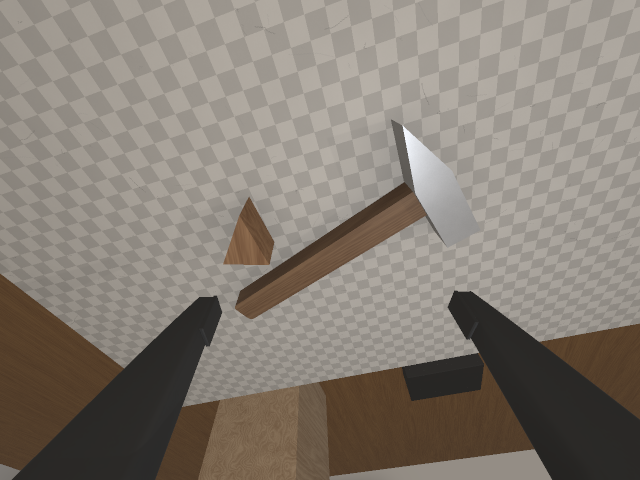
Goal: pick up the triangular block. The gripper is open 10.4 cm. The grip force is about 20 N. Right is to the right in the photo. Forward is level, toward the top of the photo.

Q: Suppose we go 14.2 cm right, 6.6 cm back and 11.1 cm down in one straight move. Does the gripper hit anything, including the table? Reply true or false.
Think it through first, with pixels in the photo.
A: Path of the gripper's tip: (336, 301) to (470, 260)
Height above the table: 14.6 cm to 3.6 cm
Nothing is in the way.
Answer: false
